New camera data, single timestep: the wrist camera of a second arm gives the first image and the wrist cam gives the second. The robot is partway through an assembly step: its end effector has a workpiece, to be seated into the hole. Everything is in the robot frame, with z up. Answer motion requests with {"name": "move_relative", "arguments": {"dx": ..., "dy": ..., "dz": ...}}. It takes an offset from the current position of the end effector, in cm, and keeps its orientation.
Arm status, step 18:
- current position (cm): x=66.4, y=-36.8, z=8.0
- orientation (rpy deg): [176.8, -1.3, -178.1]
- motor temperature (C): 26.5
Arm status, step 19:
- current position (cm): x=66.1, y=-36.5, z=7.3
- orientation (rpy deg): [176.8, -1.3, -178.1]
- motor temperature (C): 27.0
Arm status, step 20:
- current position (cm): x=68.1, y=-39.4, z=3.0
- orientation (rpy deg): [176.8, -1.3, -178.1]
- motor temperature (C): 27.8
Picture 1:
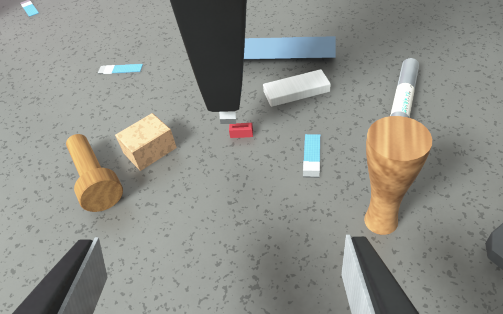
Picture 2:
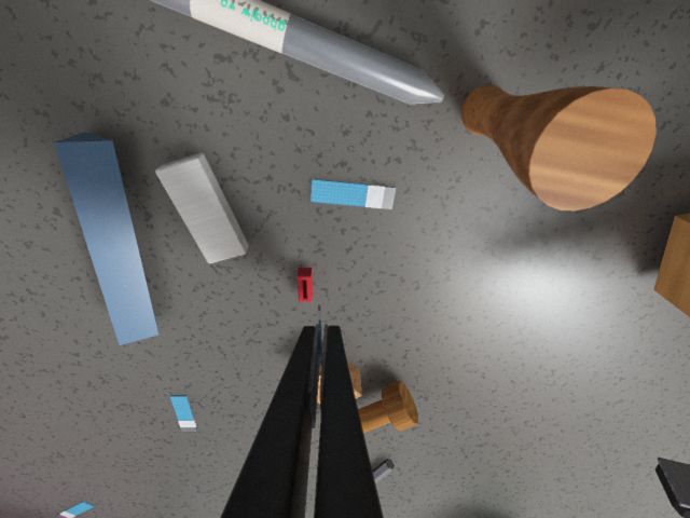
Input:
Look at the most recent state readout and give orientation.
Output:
[176.8, -1.3, -178.1]
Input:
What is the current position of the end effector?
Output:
x=68.1, y=-39.4, z=3.0
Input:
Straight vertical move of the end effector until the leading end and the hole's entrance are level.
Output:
{"name": "move_relative", "arguments": {"dx": 0.0, "dy": 0.0, "dz": -0.8}}
